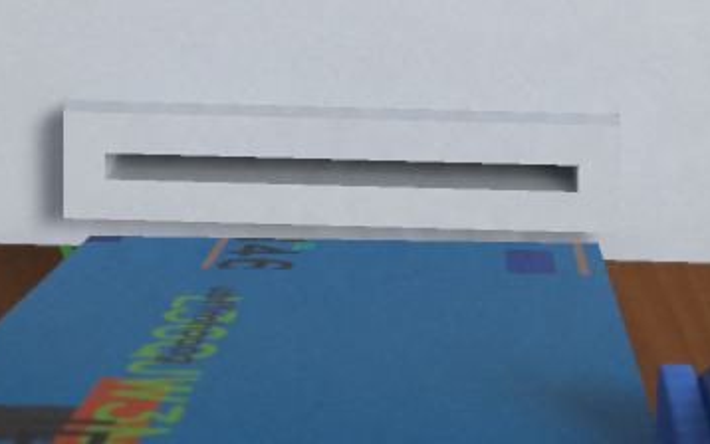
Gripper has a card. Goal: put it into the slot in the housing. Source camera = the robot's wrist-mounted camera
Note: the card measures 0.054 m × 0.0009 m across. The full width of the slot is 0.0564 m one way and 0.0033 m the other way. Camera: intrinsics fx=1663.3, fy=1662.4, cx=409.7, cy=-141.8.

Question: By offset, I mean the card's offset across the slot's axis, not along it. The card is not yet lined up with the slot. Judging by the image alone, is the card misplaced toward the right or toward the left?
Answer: Toward the right
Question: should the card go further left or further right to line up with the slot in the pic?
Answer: further left
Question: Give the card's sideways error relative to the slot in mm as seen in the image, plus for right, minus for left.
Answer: +1.6 mm
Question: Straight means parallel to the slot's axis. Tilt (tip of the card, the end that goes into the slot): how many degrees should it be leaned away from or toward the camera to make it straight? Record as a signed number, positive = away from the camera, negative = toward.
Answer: -8°
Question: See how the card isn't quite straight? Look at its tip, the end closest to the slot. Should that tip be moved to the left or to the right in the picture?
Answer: Left
